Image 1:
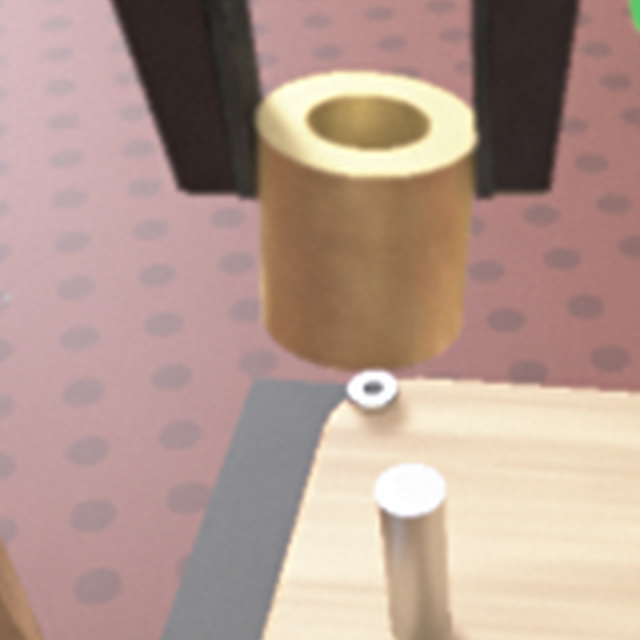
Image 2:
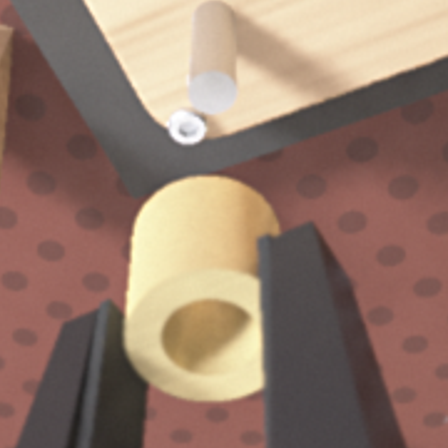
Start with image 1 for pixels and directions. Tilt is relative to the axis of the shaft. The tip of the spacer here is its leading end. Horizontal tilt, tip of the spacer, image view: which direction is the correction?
Right
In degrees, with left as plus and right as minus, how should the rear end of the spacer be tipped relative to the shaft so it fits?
+6°
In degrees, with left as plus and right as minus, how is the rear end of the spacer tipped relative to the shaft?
-6°
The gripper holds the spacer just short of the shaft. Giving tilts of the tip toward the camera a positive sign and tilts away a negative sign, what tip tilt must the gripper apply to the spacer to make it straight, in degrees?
-5°
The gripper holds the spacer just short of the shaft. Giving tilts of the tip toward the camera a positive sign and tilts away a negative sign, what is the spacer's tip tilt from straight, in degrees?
+5°
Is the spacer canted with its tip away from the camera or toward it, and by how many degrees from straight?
Tip toward the camera, 5°
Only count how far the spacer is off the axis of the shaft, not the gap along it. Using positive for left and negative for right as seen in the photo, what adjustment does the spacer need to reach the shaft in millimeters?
-3 mm
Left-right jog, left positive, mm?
-3 mm
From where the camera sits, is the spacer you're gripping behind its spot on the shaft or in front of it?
In front
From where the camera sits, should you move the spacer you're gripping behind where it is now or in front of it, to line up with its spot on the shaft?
Behind
